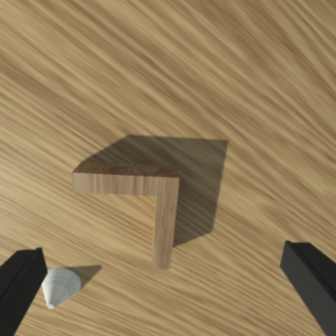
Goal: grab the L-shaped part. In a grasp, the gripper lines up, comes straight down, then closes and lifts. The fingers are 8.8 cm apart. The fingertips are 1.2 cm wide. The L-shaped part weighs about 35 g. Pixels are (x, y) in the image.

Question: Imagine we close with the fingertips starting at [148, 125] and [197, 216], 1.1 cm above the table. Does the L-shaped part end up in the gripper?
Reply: No.
